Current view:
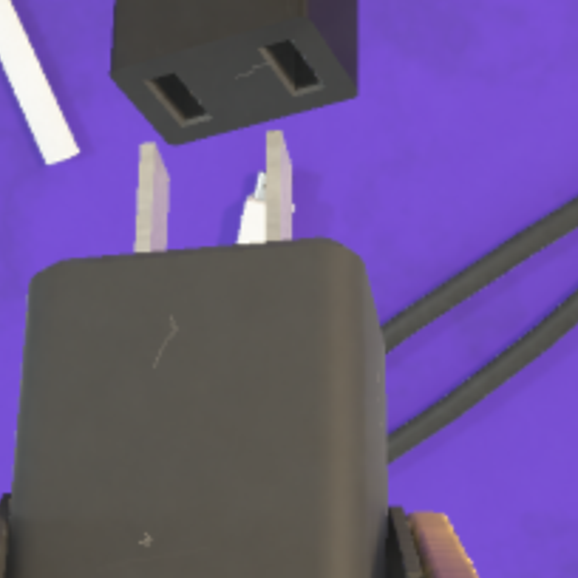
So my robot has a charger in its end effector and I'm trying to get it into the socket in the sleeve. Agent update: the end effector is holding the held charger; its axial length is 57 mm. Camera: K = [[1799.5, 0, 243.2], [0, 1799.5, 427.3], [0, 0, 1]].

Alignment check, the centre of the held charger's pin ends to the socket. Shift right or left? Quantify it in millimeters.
Right, 1.6 mm

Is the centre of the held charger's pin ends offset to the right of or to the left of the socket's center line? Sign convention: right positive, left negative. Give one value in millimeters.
-1.6

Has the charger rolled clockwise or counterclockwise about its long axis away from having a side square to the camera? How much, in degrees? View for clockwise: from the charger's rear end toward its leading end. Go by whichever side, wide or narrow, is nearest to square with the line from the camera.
Counterclockwise, 13 degrees

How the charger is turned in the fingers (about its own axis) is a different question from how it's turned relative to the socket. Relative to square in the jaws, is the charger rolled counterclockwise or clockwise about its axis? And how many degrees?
Counterclockwise, 13 degrees

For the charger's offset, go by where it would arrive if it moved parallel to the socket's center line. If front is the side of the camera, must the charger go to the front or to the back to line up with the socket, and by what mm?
To the front, 2.6 mm.

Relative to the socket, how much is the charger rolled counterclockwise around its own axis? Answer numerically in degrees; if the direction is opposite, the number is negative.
-15

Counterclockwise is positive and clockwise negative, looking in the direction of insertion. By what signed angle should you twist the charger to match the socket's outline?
+15°
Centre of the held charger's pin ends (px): [216, 152]
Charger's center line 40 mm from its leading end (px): [205, 518]
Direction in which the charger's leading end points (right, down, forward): [0.02, -0.90, 0.45]
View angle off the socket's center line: 53 degrees
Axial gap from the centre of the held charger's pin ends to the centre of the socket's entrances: 6.5 mm
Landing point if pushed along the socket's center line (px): [218, 99]
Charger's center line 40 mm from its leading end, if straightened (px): [205, 518]
